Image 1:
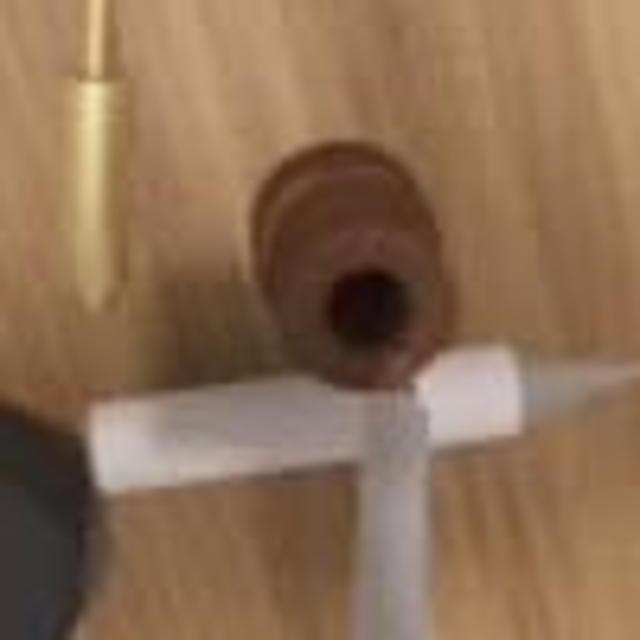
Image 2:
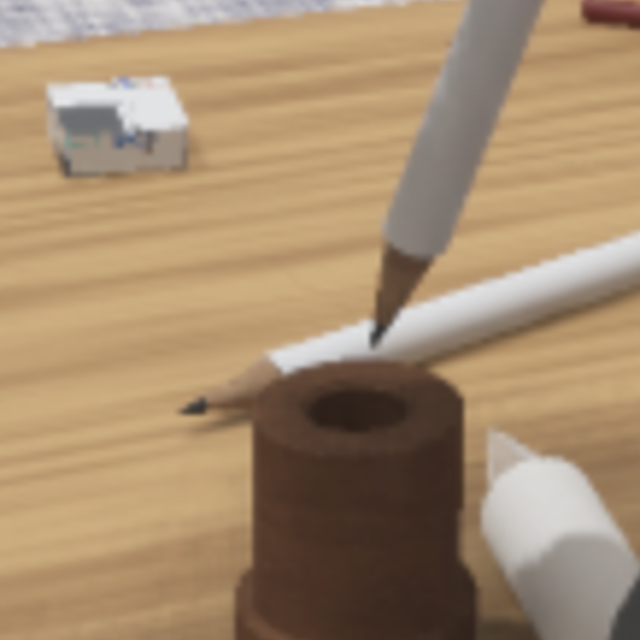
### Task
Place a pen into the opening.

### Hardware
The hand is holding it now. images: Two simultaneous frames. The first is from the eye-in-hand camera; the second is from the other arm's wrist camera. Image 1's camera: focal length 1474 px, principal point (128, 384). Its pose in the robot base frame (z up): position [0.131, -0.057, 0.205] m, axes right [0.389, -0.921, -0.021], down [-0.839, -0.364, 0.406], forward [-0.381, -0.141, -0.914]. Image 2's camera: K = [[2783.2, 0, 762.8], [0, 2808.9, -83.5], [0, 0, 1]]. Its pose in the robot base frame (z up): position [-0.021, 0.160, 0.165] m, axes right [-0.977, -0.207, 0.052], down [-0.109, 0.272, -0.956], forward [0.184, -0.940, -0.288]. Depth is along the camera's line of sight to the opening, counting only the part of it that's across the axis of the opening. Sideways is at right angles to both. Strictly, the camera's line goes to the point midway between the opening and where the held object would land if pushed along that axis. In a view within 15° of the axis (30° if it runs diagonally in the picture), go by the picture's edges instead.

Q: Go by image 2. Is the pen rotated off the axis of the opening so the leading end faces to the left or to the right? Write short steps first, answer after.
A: Leading end at (373, 346)
30 mm back along its center line: (459, 123)
If it were straight, that would be at (376, 96)
The difference has a component of 82.6 px to the right
At about 9.12 px/mm, that's 82.6 / 9.12 = 9.1 mm
Its rear end leans asin(9.1 / 30) = 18° that way, so its leading end points to the left
Answer: left
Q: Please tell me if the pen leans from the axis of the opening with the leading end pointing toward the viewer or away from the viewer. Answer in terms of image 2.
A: away
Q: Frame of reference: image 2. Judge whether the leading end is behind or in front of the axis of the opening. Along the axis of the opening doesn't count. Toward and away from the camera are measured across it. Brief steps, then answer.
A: Image 2: leading end at (373, 346), opening at (358, 404)
Image 1: leading end at (399, 340), opening at (368, 312)
Let g be the gap along the axis, d the offset away from image 2's camera, and s the offset to the right in image 2
s ≈ 1.5 mm
In image 2 it looks 6.4 mm out along the axis: 0.89 g + 0.45 d = 6.4
In image 1 it looks 2.5 mm across the axis (right is positive): 0.91 d - 0.42 s = 2.5
Solving: g = 5.5 mm, d = 3.4 mm
Answer: behind
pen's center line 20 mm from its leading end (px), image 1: (394, 444)
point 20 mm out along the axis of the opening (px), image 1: (389, 372)
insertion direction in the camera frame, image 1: [0.02, -0.41, 0.91]
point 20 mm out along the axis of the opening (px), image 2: (360, 239)
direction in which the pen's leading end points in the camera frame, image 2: [-0.36, 0.86, 0.35]
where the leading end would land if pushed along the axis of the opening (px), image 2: (372, 389)
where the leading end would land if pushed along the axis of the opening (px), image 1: (393, 324)
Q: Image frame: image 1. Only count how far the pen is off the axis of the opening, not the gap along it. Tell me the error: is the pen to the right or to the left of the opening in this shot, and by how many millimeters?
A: To the right, 2.5 millimeters
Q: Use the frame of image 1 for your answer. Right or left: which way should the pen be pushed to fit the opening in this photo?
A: It should be pushed to the left.
